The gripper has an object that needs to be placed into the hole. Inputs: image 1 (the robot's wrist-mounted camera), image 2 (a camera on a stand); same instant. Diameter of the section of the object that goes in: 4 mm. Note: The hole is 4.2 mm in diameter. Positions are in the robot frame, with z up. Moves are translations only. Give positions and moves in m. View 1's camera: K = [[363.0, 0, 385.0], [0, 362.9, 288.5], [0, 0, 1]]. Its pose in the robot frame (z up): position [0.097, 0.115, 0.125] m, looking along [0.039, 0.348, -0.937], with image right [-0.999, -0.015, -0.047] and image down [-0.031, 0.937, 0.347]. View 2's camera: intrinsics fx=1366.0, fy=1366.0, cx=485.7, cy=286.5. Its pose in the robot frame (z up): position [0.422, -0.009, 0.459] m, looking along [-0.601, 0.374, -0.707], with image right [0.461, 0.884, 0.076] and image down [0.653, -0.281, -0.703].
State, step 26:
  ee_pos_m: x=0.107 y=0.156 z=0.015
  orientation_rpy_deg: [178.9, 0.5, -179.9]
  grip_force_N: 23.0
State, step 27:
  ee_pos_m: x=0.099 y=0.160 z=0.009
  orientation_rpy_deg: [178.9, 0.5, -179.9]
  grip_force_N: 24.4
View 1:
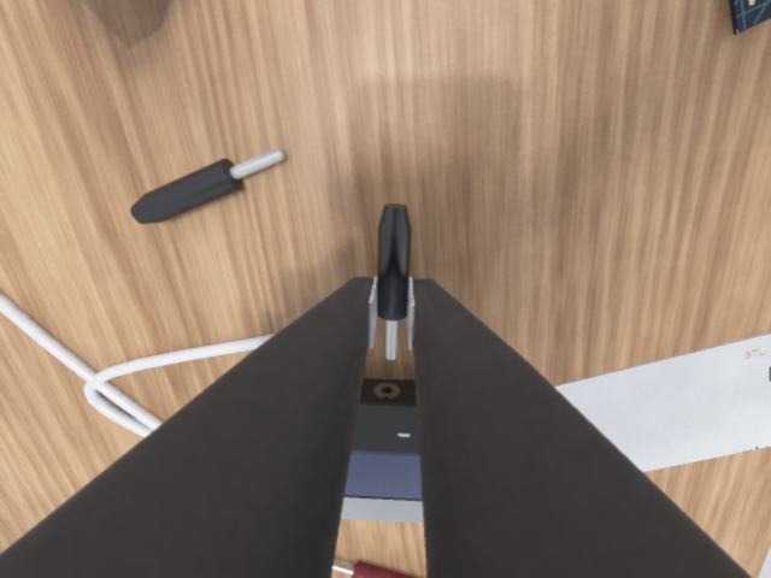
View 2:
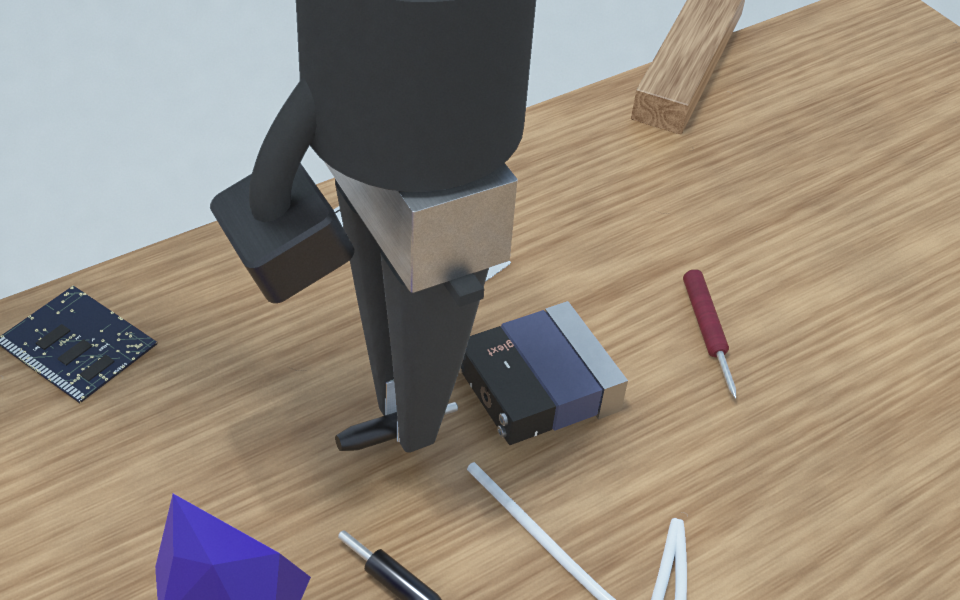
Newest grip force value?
24.4 N

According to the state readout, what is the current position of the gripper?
x=0.099 y=0.160 z=0.009

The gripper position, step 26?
x=0.107 y=0.156 z=0.015
